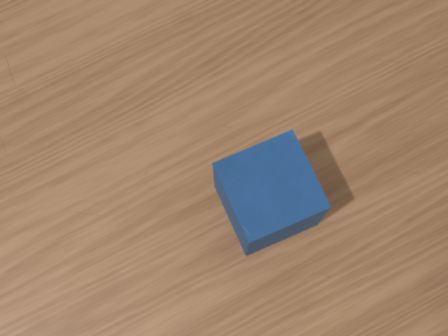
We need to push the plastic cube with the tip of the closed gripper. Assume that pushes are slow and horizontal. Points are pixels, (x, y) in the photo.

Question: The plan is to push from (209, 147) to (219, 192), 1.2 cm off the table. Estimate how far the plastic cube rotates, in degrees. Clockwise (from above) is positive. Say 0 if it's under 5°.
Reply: -33
